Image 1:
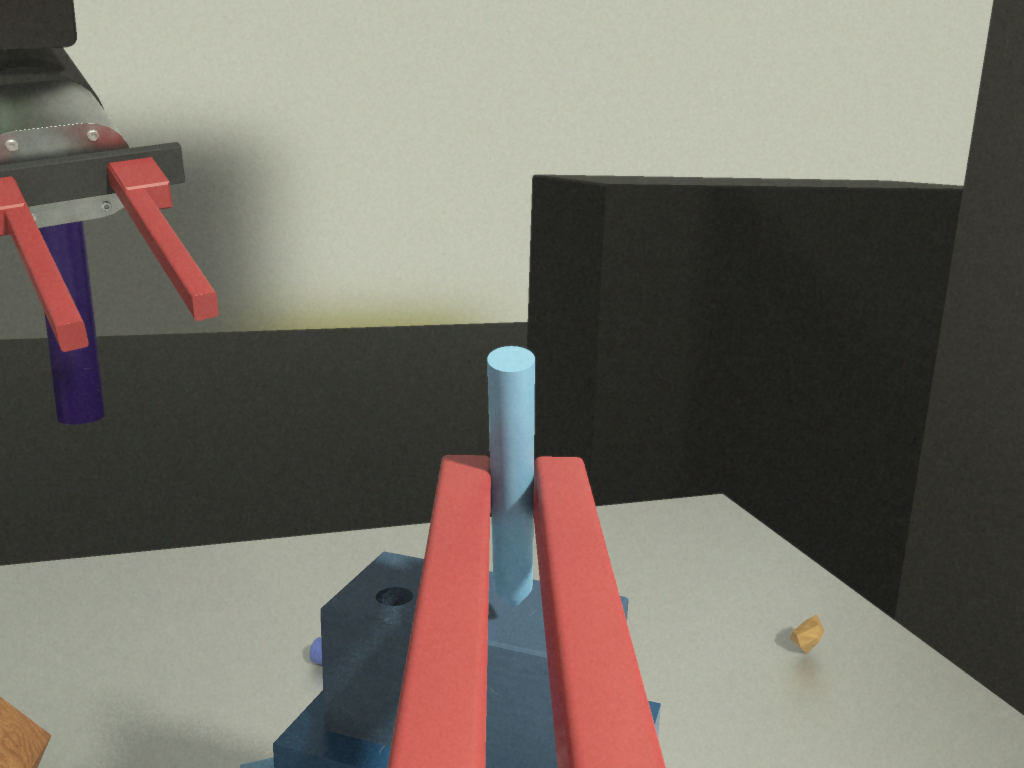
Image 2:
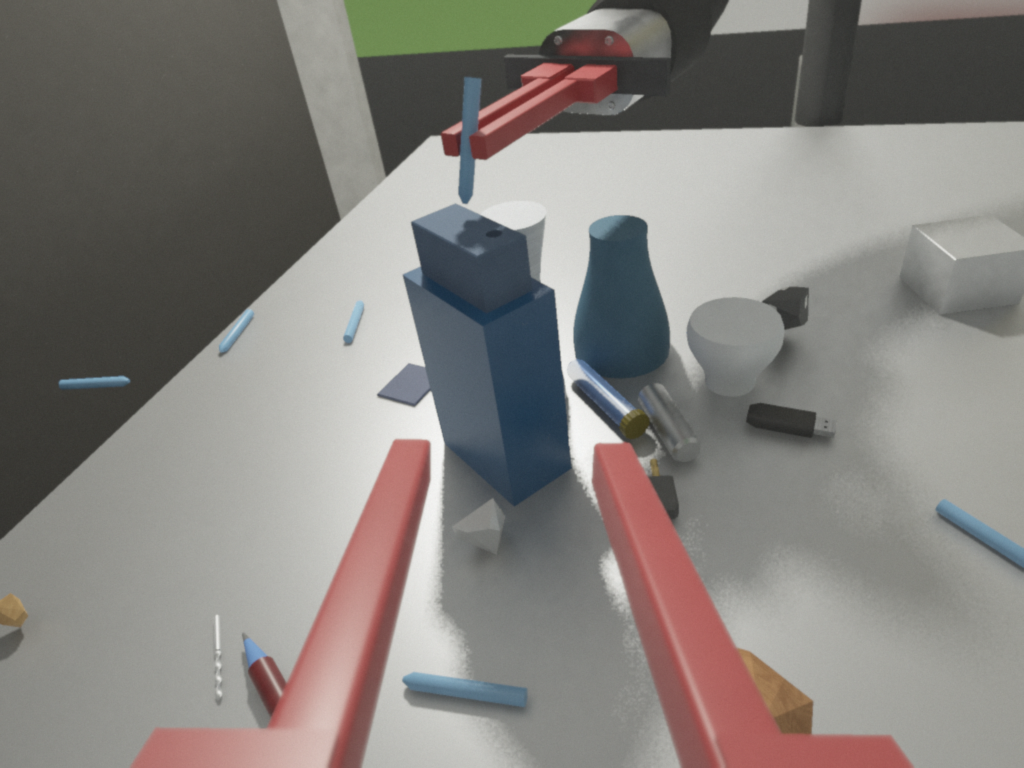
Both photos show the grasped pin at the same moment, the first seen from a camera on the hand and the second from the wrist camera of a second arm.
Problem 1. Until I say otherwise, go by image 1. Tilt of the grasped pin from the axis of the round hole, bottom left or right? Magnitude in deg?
right, 3°

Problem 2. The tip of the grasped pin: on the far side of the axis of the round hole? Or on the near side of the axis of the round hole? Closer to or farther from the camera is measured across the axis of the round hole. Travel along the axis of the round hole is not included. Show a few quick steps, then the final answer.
Image 1: bottom at (513, 601), round hole at (394, 596)
Image 2: bottom at (464, 203), round hole at (494, 233)
Let g be the gap along the axis, d the offset away from image 1's camera, and s the offset to the right in image 1
s ≈ 25.2 mm
In image 1 it looks -2.0 mm out along the axis: 0.87 g + 0.48 d - 0.03 s = -2.0
In image 2 it looks 17.0 mm out along the axis: 0.91 g - 0.35 d + 0.24 s = 17.0
Solving: g = 6.5 mm, d = -14.4 mm
Final answer: near side

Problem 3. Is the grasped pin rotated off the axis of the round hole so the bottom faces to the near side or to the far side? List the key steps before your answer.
If it were straight, the grasped pin would be seen about 61° from end-on
It's seen about 42° from end-on
Its back end leans 61 - 42 = 19° to the near side, so its bottom points to the far side
Final answer: far side
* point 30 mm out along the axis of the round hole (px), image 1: (393, 469)
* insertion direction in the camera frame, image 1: [-0.03, 0.96, 0.27]
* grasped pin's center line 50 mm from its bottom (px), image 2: (471, 98)
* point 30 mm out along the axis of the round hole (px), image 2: (485, 174)
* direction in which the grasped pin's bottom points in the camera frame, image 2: [-0.09, 0.92, 0.39]
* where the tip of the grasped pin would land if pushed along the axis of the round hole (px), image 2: (467, 215)
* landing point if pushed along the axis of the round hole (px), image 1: (512, 629)

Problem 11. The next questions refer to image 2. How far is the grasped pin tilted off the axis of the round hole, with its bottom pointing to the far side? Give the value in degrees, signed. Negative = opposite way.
-14

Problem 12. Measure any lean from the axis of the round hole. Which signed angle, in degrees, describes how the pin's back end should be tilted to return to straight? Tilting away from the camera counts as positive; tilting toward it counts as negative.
-14°
